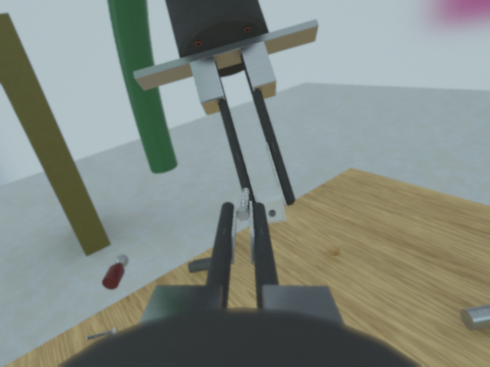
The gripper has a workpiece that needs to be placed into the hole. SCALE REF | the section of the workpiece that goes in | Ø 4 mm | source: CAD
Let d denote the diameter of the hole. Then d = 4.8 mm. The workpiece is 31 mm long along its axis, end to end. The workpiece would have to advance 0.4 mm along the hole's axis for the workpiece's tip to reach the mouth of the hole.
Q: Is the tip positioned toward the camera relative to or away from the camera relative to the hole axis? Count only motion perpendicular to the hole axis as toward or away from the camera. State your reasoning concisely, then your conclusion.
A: Tip at (245, 190), hole at (272, 213)
Gap along the axis ≈ 0.4 mm
Pushed straight in, it lands at (245, 190)
Its miss has a component of 26.1 px toward the camera
Scale that way ≈ 1.6 px/mm
Offset = 26.1 / 1.6 = 16.3 mm
Final answer: toward
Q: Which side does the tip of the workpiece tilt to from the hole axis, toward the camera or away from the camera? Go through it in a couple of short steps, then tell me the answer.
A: If it were straight, the workpiece would be seen about 17° from end-on
It's seen about 23° from end-on
Its back end leans 23 - 17 = 6° away from the camera, so its tip points toward the camera
Final answer: toward
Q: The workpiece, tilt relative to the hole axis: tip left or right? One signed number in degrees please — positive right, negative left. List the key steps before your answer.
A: Tip at (245, 190)
30 mm back along its center line: (243, 214)
If it were straight, that would be at (246, 208)
The difference has a component of 4.2 px left
At about 2.02 px/mm, that's 4.2 / 2.02 = 2.1 mm
Its back end leans asin(2.1 / 30) = 4° that way, so its tip points right
Final answer: 4
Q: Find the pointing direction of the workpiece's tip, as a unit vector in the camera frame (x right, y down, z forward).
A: [0.04, -0.35, 0.93]
